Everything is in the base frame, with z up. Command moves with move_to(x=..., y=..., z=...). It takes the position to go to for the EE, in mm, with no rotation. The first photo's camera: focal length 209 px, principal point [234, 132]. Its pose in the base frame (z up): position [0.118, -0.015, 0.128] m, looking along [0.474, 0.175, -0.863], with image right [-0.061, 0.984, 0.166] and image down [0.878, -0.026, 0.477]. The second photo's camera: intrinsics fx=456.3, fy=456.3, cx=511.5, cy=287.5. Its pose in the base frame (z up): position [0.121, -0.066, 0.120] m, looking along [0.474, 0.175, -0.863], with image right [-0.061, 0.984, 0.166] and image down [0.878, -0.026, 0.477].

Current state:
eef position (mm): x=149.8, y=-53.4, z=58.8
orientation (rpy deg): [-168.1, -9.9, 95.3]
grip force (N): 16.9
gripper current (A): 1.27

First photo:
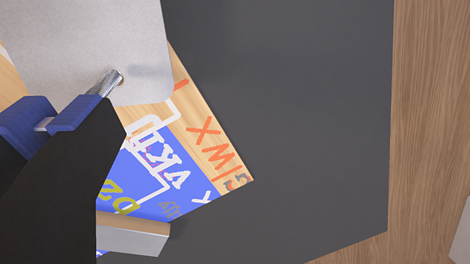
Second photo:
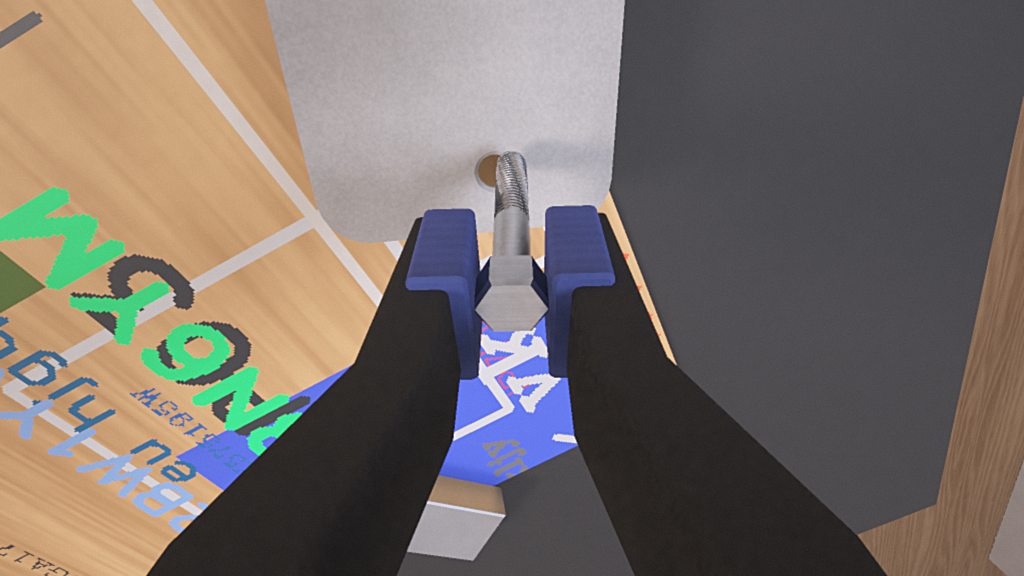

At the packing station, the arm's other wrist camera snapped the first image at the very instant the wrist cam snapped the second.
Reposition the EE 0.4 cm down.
move_to(x=149.8, y=-53.4, z=54.8)

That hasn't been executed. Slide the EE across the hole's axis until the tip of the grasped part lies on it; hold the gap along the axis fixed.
move_to(x=152.8, y=-55.8, z=58.8)
